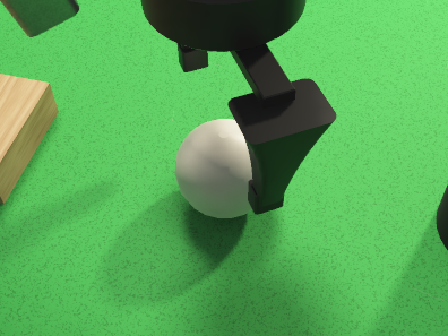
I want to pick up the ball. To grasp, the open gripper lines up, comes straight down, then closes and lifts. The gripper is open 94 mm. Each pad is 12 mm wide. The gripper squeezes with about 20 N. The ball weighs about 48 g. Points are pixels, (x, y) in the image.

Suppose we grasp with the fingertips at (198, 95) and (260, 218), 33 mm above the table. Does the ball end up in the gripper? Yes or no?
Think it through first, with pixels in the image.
Way in: clear.
The fingers overlap it by 21 mm from their tips.
Width at the pads: 51 mm
Once gripped, the pads press on it about 10° from head-on.
Weight: about 48 g
Center of mass: (224, 168), 4 mm horizontally from the middle of where it's gripped
The pads can hold that.
Answer: Yes
